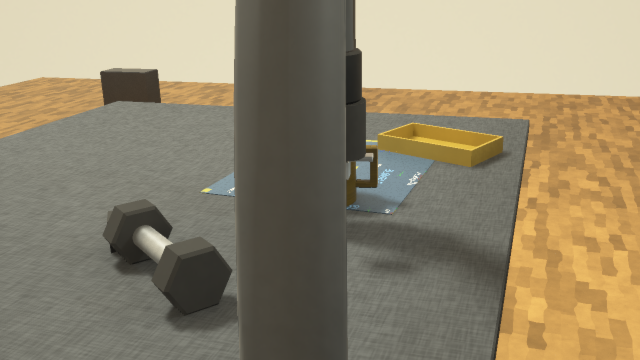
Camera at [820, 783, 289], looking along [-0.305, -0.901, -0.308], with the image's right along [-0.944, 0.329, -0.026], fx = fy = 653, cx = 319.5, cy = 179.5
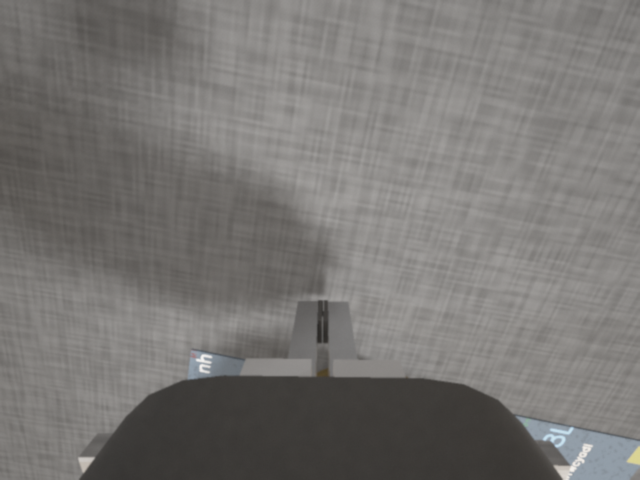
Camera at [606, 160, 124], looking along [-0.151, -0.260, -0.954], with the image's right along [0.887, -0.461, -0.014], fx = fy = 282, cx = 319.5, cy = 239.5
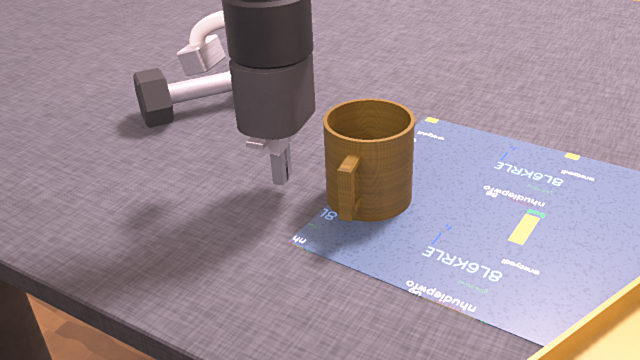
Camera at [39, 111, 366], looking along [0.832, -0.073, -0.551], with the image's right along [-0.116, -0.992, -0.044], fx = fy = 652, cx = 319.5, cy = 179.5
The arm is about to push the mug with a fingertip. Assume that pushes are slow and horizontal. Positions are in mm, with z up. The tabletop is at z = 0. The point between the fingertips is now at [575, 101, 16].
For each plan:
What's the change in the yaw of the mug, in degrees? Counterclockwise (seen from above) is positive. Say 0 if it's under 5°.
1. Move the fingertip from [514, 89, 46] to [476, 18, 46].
37
